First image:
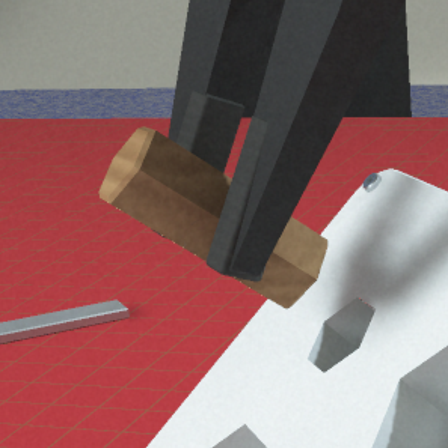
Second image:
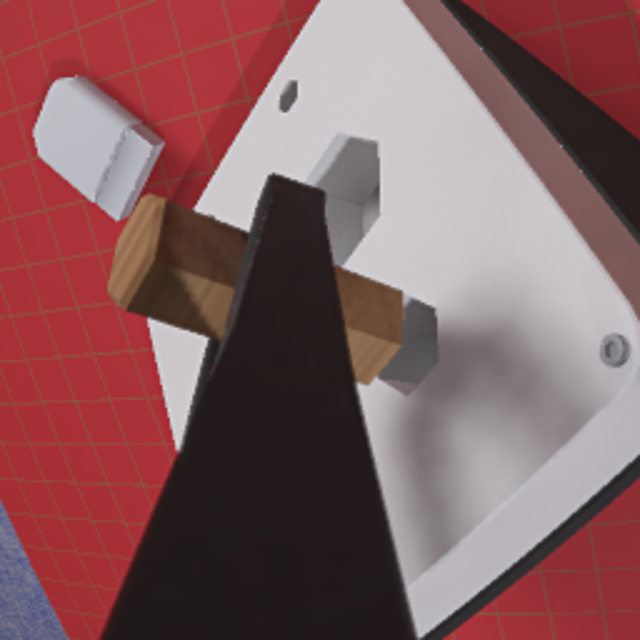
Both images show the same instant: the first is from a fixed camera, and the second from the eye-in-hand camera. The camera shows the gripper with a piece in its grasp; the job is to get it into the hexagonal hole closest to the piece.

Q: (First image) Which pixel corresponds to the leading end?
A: (302, 272)

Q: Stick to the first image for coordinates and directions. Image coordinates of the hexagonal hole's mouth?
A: (341, 334)

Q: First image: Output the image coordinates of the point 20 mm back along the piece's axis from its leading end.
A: (224, 224)

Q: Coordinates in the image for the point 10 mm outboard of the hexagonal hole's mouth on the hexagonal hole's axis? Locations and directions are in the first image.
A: (307, 306)

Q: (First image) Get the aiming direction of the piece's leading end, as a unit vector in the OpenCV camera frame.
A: [0.76, 0.49, 0.43]

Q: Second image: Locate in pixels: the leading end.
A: (375, 333)

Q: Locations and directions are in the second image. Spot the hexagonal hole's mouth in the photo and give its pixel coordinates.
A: (406, 344)

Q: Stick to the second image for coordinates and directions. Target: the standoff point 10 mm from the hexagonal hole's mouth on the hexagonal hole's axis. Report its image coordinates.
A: (363, 336)

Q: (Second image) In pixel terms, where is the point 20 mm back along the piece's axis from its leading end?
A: (272, 298)

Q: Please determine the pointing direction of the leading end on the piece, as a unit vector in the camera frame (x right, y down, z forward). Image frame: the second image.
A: [0.78, 0.33, 0.53]

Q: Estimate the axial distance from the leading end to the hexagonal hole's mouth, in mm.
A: 13.1

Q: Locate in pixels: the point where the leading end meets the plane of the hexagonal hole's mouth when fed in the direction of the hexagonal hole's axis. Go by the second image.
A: (433, 344)

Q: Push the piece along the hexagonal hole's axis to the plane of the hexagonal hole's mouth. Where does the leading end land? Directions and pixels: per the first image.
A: (345, 309)

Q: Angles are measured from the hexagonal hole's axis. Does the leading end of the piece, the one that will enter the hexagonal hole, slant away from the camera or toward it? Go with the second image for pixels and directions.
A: toward

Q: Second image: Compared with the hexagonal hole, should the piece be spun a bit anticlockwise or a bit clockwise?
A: clockwise

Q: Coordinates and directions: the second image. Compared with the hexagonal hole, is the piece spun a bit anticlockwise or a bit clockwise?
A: anticlockwise

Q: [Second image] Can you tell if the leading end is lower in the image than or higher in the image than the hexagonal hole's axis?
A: higher

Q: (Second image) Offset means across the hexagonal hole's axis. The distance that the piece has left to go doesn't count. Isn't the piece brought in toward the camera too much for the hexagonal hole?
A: Yes

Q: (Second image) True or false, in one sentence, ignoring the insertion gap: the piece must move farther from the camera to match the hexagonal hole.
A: True, it must move farther from the camera.

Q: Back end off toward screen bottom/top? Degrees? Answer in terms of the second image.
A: Toward screen top, 6.8°

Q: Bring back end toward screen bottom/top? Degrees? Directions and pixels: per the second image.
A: Toward screen bottom, 6.8°

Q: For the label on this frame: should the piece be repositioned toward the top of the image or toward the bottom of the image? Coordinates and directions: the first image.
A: Bottom

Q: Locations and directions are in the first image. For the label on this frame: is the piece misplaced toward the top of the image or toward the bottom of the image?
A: Top
